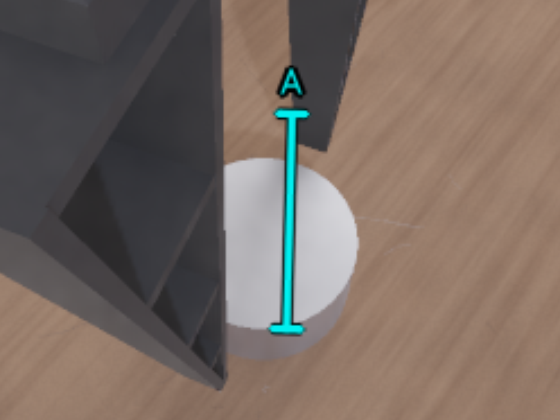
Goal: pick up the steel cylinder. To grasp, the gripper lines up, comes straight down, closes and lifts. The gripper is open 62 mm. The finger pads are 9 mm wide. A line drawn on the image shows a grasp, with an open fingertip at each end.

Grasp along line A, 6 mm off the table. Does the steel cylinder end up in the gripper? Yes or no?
No
